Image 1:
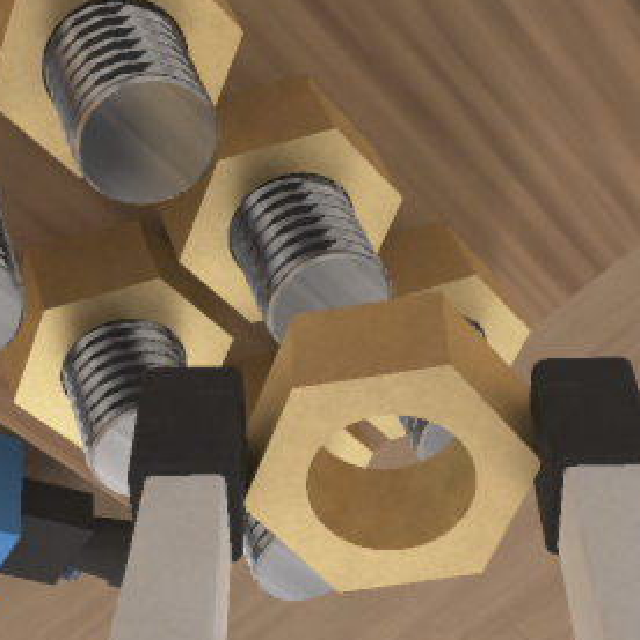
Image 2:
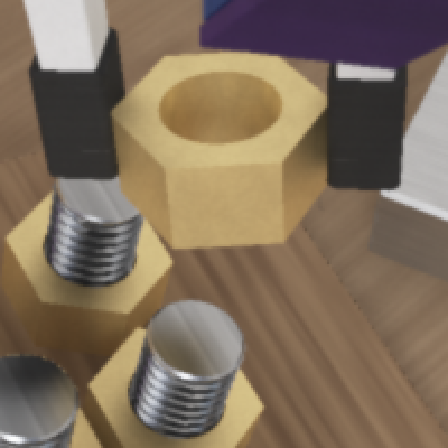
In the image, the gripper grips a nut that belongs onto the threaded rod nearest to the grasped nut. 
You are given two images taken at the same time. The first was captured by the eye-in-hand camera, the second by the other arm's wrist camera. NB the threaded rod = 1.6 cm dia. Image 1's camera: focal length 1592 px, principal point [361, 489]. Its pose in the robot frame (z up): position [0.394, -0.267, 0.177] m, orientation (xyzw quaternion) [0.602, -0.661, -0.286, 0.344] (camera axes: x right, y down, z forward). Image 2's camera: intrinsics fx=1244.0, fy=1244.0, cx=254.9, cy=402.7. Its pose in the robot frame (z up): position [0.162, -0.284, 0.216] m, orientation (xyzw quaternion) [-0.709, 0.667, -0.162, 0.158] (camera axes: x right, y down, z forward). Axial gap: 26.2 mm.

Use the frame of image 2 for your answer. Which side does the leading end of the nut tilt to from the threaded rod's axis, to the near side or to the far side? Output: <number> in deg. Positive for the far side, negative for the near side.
-5

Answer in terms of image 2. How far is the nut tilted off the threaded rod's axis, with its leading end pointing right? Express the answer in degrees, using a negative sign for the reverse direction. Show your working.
Leading end at [225, 187]
10 mm back along its center line: [222, 129]
If it were straight, that would be at [241, 137]
The difference has a component of 21.4 px left
At about 7.43 px/mm, that's 21.4 / 7.43 = 2.9 mm
Its tail end leans asin(2.9 / 10) = 17° that way, so its leading end points right
=> 17

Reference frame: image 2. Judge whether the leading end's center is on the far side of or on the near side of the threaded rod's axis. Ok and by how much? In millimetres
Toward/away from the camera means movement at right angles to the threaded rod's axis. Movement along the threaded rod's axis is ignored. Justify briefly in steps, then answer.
Image 2: leading end at [225, 187], threaded rod at [196, 337]
Image 1: leading end at [386, 405], threaded rod at [331, 308]
Let g be the gap along the axis, d the offset away from image 2's camera, and s the offset to the right in image 2
s ≈ -2.7 mm
In image 2 it looks 21.4 mm out along the axis: 0.61 g + 0.8 d + 0.01 s = 21.4
In image 1 it looks 11.6 mm out along the axis: 0.66 g - 0.68 d + 0.33 s = 11.6
Solving: g = 26.1 mm, d = 6.9 mm
=> Far side, 6.9 mm
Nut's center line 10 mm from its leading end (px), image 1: [390, 462]
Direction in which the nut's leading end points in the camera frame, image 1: [-0.03, -0.61, 0.79]
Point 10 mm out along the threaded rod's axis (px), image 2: [209, 299]
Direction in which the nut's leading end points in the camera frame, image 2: [0.03, 0.67, 0.74]
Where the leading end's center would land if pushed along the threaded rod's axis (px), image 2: [191, 299]
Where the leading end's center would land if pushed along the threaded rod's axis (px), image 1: [314, 262]
